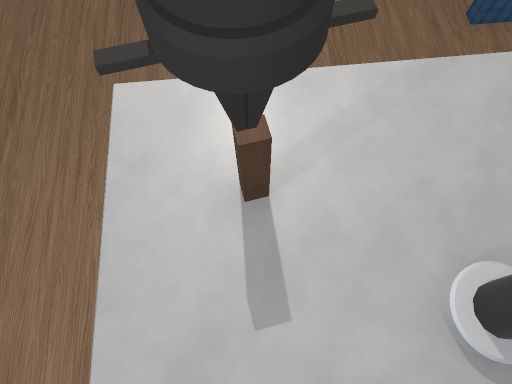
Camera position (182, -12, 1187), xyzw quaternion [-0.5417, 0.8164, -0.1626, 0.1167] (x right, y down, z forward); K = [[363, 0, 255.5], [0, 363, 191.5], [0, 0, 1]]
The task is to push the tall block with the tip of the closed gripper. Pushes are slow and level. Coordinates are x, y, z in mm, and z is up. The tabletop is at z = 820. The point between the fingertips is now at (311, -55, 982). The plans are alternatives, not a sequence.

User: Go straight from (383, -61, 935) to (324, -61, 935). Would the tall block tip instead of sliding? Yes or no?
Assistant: Yes

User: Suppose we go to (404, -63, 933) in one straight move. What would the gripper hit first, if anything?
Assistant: Nothing

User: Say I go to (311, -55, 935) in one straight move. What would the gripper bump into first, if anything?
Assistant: Nothing
